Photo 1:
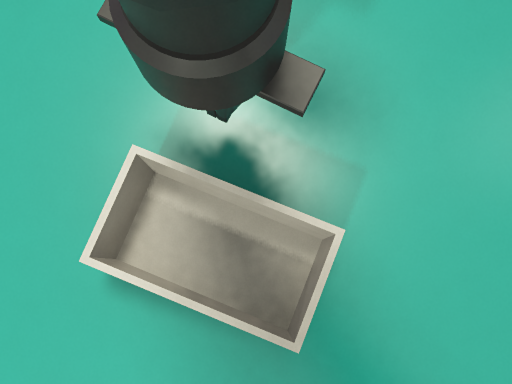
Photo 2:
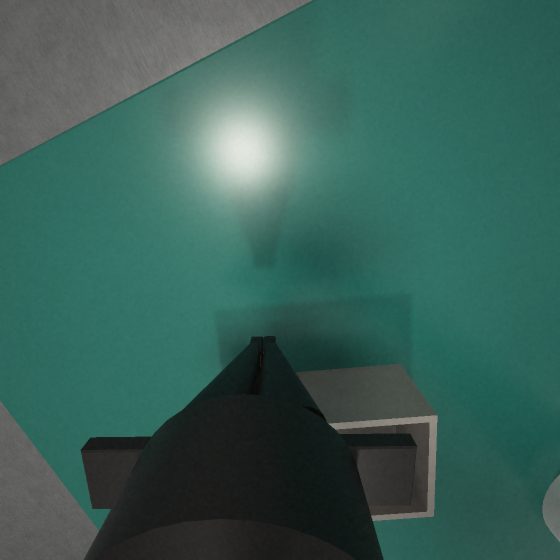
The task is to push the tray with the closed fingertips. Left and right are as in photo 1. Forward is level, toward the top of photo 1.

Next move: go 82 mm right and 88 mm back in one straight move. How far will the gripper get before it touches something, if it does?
About 77 mm
